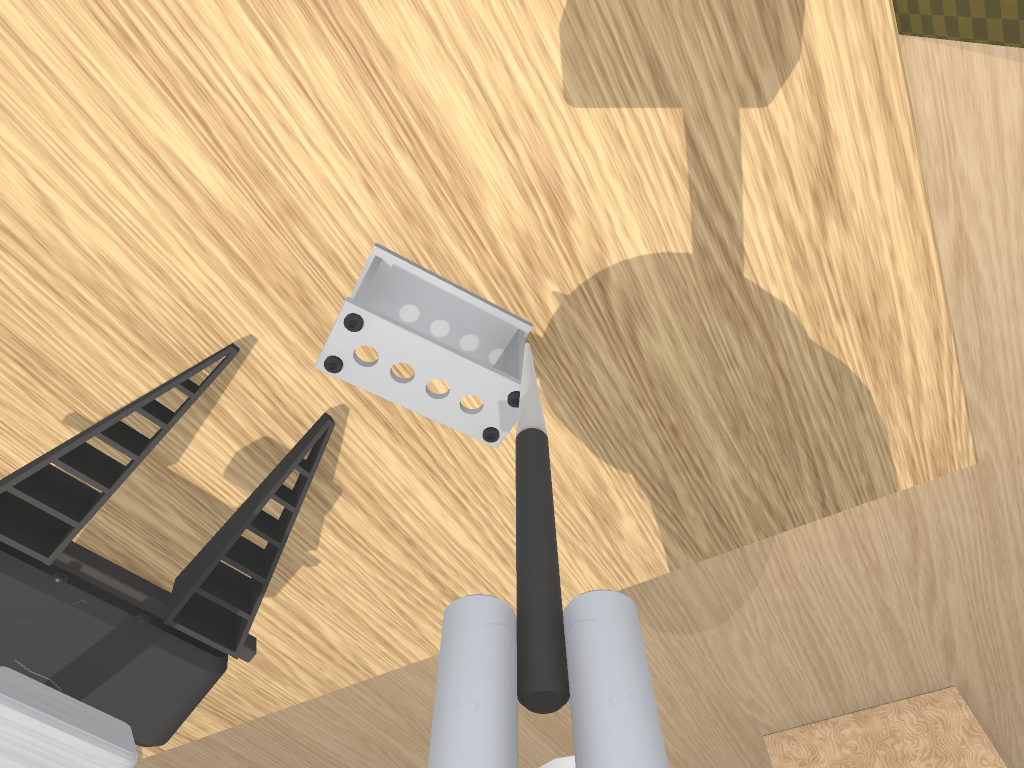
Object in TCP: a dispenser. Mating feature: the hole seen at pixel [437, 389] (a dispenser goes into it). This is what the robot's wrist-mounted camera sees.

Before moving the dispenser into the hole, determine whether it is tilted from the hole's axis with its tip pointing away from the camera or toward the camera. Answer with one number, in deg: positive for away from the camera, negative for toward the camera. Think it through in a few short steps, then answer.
Tip at (527, 345)
50 mm back along its center line: (531, 438)
If it were straight, that would be at (532, 445)
The difference has a component of 6.6 px toward the camera
At about 3.18 px/mm, that's 6.6 / 3.18 = 2.1 mm
Its rear end leans asin(2.1 / 50) = 2° that way, so its tip points away from the camera
So: 2
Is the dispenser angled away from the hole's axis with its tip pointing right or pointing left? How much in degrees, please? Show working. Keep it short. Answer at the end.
Tip at (527, 345)
50 mm back along its center line: (531, 438)
If it were straight, that would be at (532, 445)
The difference has a component of 1.8 px left
At about 4.04 px/mm, that's 1.8 / 4.04 = 0.4 mm
Its rear end leans asin(0.4 / 50) = 0° that way
So: 0°
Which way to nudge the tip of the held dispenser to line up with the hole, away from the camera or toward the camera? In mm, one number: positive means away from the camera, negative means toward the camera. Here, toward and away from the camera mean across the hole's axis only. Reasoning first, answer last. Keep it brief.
Tip at (527, 345), hole at (437, 389)
Gap along the axis ≈ 10.5 mm
Pushed straight in, it lands at (526, 329)
Its miss has a component of 66.7 px toward the camera
Scale that way ≈ 2.49 px/mm
Offset = 66.7 / 2.49 = 26.8 mm
So: 26.8
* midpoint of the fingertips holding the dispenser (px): (539, 616)
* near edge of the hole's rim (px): (437, 379)
